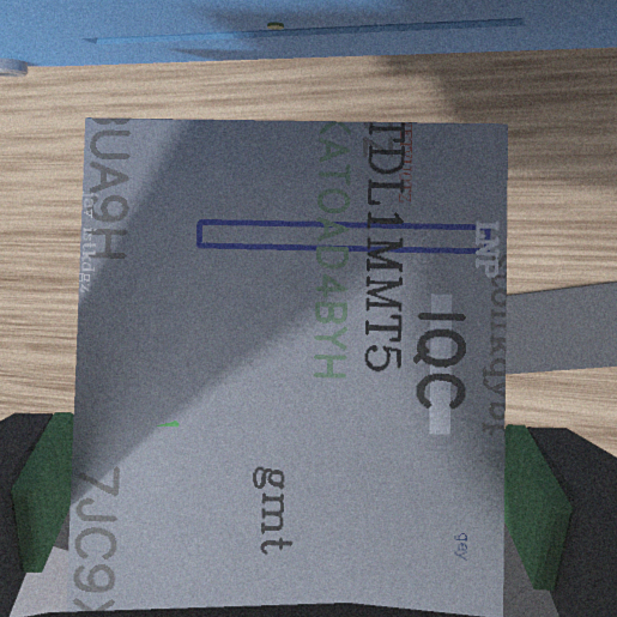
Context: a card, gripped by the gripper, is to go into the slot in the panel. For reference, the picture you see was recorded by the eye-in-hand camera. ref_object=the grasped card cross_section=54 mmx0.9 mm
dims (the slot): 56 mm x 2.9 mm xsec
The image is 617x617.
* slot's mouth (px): (287, 32)
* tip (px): (294, 121)
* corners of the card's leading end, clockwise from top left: (96, 117), (497, 123), (495, 125), (97, 119)
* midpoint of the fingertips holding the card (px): (286, 454)
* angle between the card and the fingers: 62°
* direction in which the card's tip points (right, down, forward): [0.03, -1.00, 0.05]
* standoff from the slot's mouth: 10.7 mm
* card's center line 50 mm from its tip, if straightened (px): (280, 489)
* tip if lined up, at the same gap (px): (283, 121)
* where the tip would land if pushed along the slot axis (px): (298, 32)
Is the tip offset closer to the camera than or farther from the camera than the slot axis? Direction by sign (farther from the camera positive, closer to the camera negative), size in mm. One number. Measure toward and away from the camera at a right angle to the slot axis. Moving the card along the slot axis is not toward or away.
-0.4
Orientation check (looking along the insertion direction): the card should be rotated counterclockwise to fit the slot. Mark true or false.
True
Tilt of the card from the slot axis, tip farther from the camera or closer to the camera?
farther
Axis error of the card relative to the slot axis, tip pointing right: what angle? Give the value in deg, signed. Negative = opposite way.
-1
